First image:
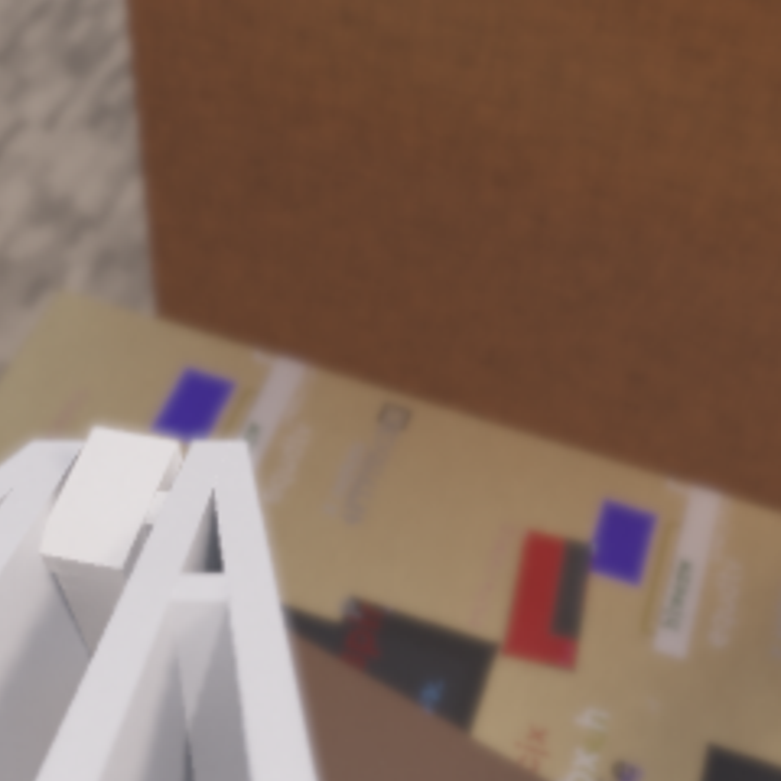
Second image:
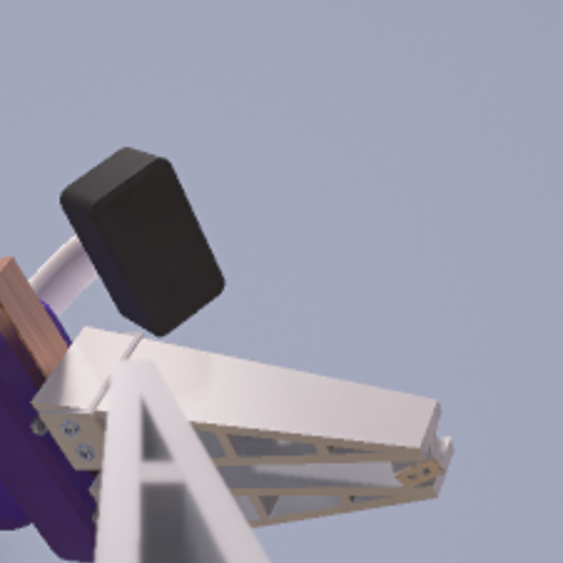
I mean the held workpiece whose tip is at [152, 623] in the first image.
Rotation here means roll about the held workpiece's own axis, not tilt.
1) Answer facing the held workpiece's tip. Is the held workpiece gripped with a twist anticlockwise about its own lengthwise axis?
yes

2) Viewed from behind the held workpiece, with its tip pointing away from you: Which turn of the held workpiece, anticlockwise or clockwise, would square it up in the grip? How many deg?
anticlockwise, 12.6 degrees
